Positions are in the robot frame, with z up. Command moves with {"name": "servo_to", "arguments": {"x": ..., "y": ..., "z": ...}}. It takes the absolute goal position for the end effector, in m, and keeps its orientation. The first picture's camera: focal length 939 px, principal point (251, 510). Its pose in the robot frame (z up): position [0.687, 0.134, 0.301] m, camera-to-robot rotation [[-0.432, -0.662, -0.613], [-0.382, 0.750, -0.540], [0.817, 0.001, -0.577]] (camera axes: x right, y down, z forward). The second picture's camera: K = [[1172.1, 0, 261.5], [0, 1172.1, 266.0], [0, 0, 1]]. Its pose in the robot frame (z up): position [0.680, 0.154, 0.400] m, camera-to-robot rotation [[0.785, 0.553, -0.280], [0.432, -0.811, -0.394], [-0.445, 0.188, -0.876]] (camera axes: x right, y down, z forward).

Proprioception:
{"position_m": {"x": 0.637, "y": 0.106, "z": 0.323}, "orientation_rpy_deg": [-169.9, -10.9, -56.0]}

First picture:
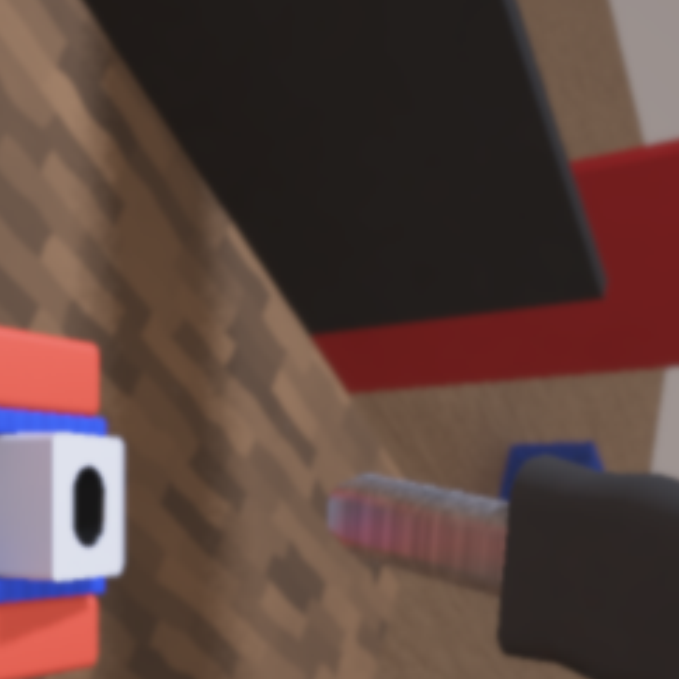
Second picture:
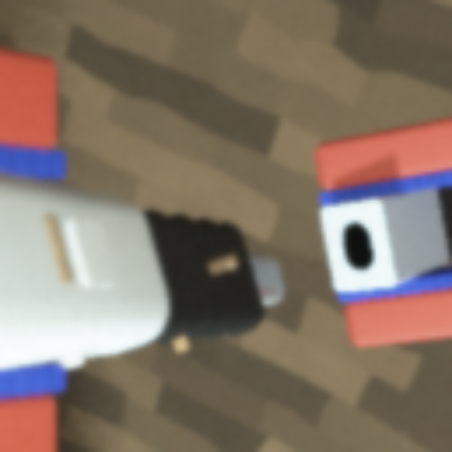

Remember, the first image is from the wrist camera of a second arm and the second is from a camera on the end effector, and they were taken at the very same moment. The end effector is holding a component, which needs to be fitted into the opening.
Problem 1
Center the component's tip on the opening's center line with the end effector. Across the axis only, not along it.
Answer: {"name": "servo_to", "arguments": {"x": 0.635, "y": 0.104, "z": 0.323}}
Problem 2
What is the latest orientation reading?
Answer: [-169.9, -10.9, -56.0]
